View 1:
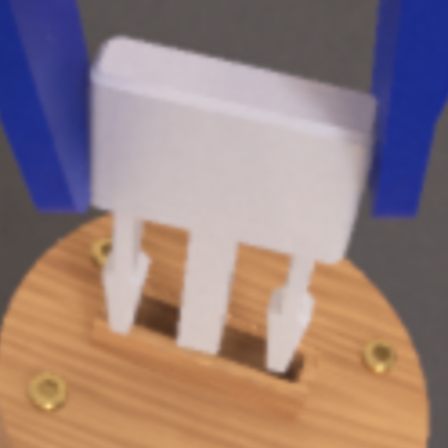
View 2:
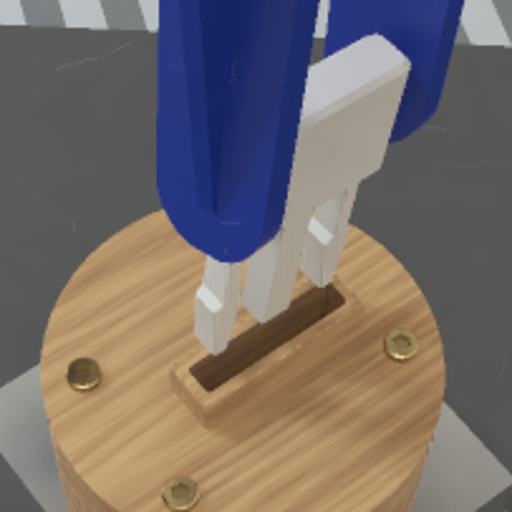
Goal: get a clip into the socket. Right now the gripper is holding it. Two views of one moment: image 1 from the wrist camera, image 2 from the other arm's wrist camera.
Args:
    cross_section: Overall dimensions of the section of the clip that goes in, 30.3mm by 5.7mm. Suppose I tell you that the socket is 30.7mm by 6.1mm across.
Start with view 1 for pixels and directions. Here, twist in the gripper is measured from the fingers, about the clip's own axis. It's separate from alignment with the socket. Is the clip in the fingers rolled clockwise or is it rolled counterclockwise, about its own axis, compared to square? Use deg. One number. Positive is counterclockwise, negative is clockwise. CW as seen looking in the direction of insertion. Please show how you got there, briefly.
Across its tip, its midline runs from (114, 315) to (288, 358)
Square in the fingers, that would run from (111, 327) to (289, 345)
So it's rolled about 10° clockwise
Answer: -10
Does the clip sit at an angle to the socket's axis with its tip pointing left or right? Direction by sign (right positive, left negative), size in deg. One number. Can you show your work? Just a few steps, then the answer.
Tip at (200, 336)
50 mm back along its center line: (236, 97)
If it were straight, that would be at (292, 113)
The difference has a component of 57.8 px left
At about 8.55 px/mm, that's 57.8 / 8.55 = 6.8 mm
Its upper end leans asin(6.8 / 50) = 8° that way, so its tip points right
Answer: 8
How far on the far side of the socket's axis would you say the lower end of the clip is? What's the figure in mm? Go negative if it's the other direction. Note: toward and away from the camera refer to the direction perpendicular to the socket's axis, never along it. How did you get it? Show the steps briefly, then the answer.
View 1: tip at (200, 336), socket at (210, 335)
View 2: tip at (264, 306), socket at (268, 334)
Let g be the gap along the axis, d the offset away from view 1's camera, and s the offset to the right in view 1
s ≈ -1.3 mm
In view 1 it looks -0.7 mm out along the axis: 0.56 g + 0.83 d + 0.01 s = -0.7
In view 2 it looks 4.7 mm out along the axis: 0.5 g - 0.67 d - 0.54 s = 4.7
Solving: g = 3.6 mm, d = -3.3 mm
Answer: -3.3
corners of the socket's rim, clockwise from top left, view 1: (124, 286), (306, 354), (297, 385), (111, 315)
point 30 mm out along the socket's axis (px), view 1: (258, 219)
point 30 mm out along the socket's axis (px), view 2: (275, 237)
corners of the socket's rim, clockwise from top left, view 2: (186, 368), (326, 278), (348, 302), (208, 394)
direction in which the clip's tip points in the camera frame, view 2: [-0.14, 0.52, 0.84]
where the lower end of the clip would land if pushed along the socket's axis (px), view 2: (263, 317)
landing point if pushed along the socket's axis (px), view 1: (195, 349)
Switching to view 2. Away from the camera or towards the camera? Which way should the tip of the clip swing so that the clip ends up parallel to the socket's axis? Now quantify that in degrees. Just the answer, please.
5 degrees away
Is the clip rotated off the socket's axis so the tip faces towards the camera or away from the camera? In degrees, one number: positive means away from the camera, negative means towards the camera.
-5
